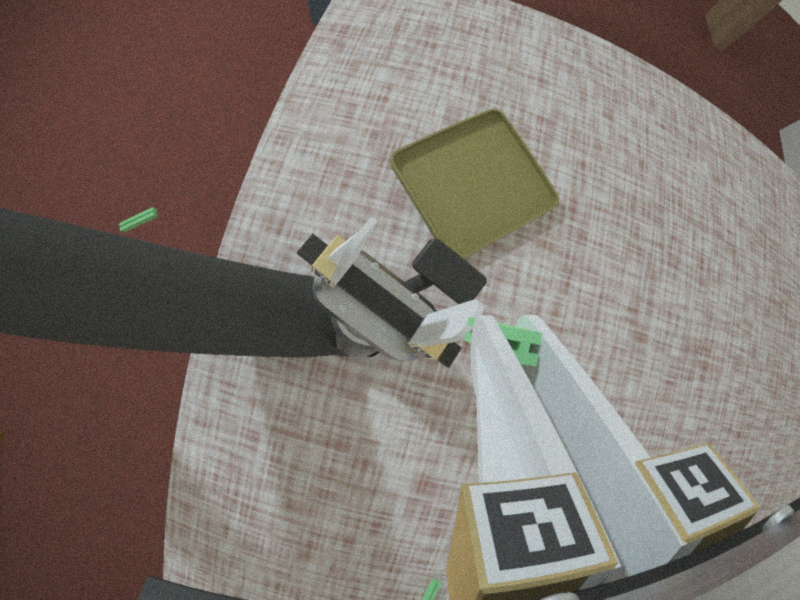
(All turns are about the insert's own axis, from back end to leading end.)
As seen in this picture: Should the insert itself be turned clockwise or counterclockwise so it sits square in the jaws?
counterclockwise
